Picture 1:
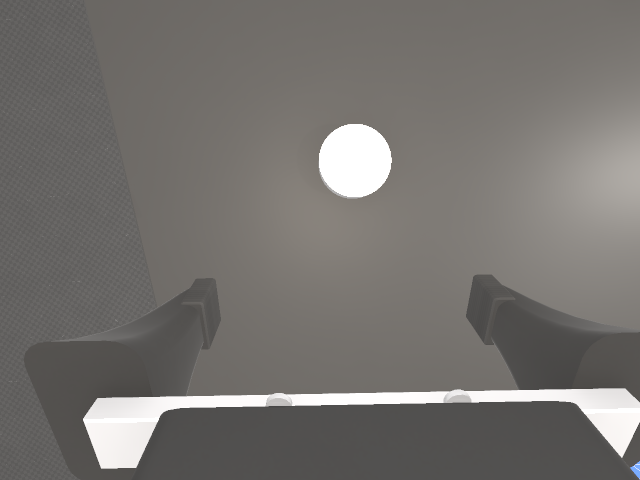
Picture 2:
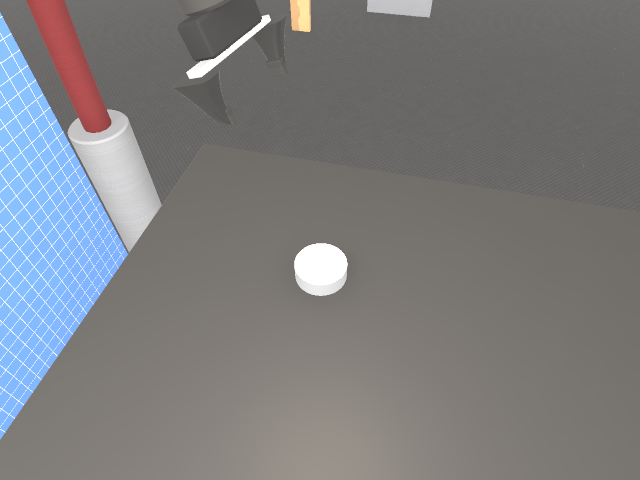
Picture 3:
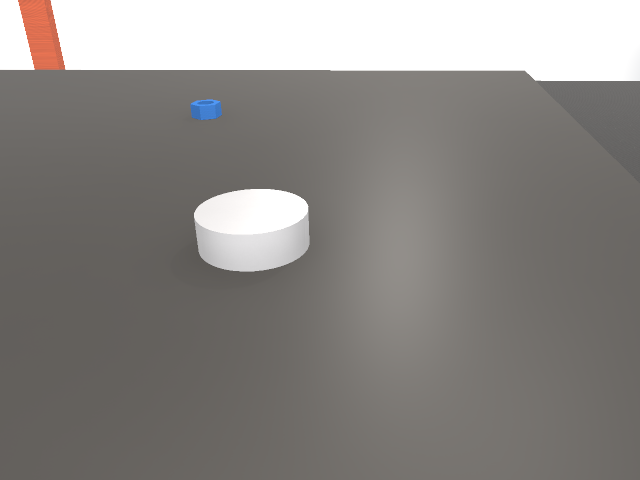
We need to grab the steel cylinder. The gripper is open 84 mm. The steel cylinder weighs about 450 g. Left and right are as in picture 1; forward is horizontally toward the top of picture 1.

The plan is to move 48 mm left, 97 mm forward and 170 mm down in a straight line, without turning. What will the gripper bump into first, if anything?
Nothing
